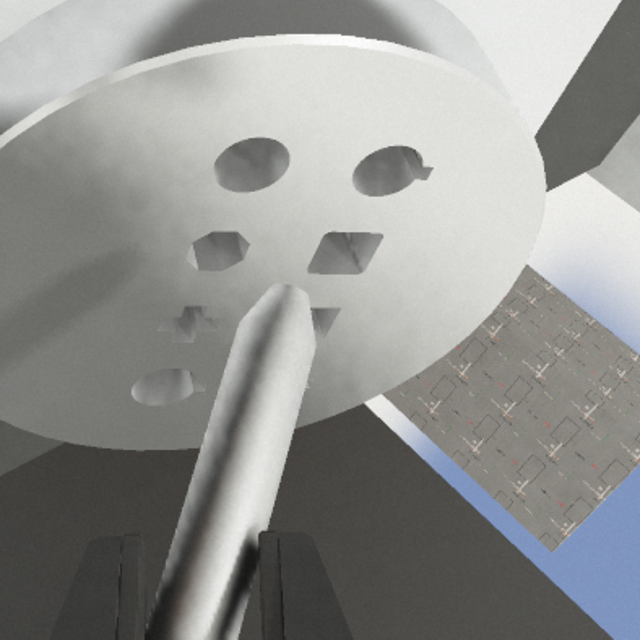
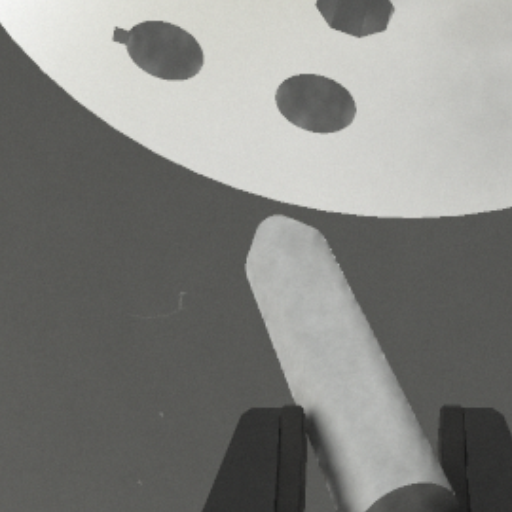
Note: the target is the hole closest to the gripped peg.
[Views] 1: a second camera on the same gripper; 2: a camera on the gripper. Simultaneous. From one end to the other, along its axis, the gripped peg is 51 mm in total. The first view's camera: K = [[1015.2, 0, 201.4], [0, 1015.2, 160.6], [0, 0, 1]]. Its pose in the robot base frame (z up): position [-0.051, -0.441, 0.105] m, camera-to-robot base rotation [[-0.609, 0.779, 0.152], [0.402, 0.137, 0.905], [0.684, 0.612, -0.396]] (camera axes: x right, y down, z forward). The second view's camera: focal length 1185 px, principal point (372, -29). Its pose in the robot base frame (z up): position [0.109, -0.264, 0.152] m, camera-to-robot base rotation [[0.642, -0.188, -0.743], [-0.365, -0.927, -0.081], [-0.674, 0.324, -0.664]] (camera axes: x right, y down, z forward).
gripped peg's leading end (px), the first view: (289, 291)
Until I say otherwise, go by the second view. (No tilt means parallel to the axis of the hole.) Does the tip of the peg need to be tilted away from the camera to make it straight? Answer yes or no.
no
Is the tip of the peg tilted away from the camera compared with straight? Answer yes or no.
yes
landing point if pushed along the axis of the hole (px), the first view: (252, 166)
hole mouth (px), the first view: (251, 165)
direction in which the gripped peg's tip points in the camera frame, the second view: [-0.31, -0.35, 0.88]
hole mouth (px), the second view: (315, 104)
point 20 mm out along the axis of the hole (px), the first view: (281, 265)
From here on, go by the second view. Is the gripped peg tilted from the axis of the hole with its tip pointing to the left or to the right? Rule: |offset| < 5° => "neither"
left
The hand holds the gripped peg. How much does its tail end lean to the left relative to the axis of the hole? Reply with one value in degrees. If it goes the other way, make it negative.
-23
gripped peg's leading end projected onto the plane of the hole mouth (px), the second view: (315, 102)
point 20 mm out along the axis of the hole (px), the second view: (283, 207)
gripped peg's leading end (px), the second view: (275, 232)
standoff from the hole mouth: 24.5 mm
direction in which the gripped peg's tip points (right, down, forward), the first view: [0.30, -0.86, 0.41]
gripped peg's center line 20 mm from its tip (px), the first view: (250, 430)
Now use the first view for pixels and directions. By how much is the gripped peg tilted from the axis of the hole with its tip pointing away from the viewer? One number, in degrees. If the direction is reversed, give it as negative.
-13
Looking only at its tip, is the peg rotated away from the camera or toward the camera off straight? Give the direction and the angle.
Toward the camera, 13°
